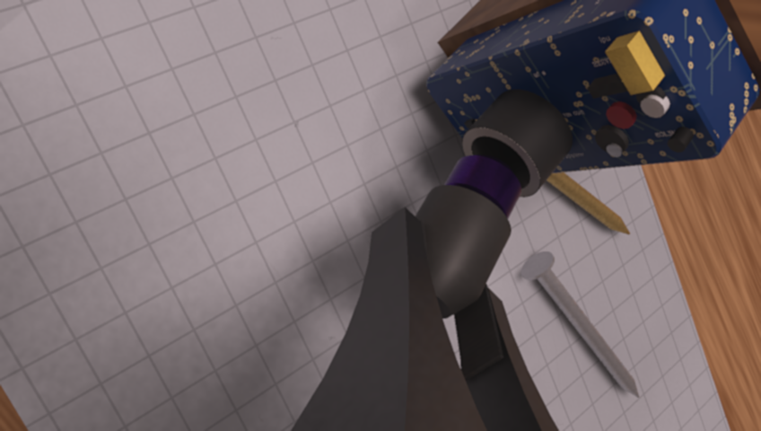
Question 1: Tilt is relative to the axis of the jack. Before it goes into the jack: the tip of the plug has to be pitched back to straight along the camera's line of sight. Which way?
Toward the lens
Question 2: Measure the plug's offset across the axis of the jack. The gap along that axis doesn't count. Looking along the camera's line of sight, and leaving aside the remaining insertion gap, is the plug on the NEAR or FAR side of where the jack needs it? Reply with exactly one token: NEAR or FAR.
NEAR
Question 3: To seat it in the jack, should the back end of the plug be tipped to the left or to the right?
left
